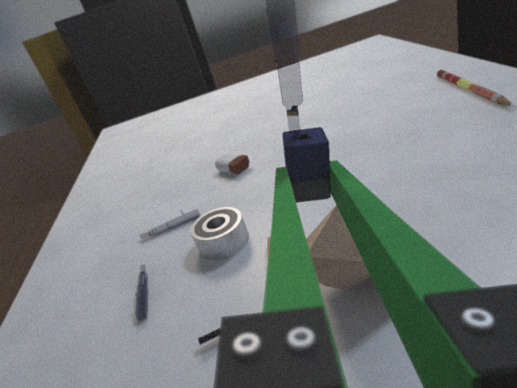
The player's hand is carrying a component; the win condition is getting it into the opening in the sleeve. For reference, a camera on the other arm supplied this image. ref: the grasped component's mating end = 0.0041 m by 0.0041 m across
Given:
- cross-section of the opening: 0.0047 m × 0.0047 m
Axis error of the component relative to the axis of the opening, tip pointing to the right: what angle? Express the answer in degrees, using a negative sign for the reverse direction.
+2
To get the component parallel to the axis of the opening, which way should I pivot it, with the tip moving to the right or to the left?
Left
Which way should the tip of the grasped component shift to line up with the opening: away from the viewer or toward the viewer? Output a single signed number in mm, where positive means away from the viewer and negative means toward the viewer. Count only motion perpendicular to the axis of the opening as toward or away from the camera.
-2.9
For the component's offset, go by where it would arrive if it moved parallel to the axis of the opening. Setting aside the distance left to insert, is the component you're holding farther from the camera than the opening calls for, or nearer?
Farther
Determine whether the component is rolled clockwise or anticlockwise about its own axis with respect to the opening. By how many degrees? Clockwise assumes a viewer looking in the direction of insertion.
Unclear from this view: somewhere between 56° clockwise and 14° clockwise. A closer look or another angle would help.
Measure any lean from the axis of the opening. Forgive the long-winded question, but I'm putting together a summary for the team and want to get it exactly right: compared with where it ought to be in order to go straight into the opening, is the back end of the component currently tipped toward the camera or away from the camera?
Toward
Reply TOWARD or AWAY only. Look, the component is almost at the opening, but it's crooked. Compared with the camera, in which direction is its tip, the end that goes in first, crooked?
AWAY
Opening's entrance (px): (304, 136)
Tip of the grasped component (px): (296, 131)
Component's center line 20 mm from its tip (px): (290, 82)
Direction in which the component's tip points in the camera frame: [0.17, 0.74, 0.65]
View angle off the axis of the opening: 67°
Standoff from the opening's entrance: 1.1 mm
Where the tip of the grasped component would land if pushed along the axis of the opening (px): (296, 134)
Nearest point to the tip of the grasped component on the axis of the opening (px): (304, 133)
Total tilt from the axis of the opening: 11°
